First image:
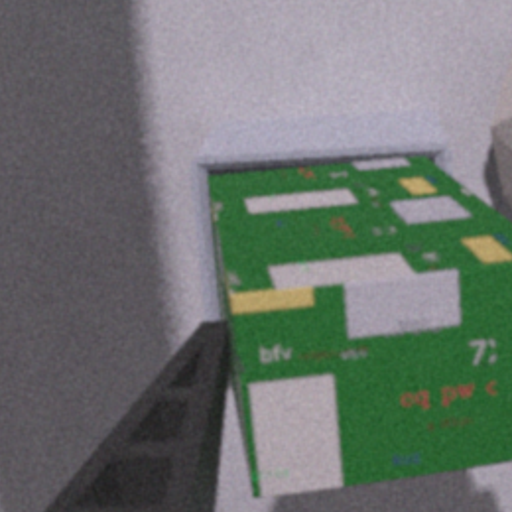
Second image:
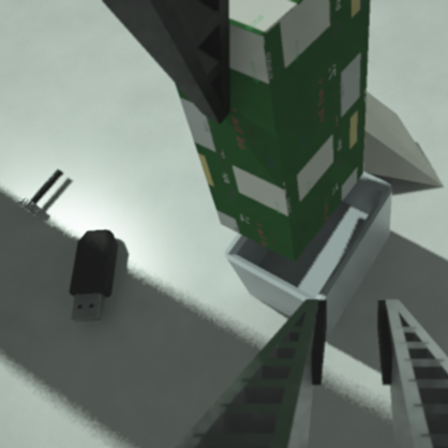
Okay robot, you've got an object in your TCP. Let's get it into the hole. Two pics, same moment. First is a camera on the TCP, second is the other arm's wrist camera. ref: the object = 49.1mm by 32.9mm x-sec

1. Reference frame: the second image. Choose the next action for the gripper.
Tilt the object's rear end 5° left and 9° towards the camera, pivoting on its tip. Move the object 3.9 mm right and 3.7 mm towards the camera. Then push it straight in.
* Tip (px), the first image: (321, 237)
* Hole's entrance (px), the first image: (325, 242)
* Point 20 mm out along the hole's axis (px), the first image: (323, 269)
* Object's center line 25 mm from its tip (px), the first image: (338, 267)
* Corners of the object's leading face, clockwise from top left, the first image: (206, 175), (424, 155), (431, 294), (220, 318)
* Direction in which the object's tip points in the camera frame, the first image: [-0.21, -0.13, 0.97]
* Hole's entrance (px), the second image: (310, 220)
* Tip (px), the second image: (294, 198)
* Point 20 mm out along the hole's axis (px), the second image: (304, 195)
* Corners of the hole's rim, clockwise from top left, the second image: (306, 153), (382, 189), (315, 296), (234, 252)
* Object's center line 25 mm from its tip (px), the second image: (289, 152)
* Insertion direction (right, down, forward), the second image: [0.03, 0.40, 0.92]
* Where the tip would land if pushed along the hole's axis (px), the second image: (299, 214)
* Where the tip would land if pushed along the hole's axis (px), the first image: (323, 221)

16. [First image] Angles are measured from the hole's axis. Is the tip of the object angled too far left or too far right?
Too far left

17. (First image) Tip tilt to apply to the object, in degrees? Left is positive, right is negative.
-9°
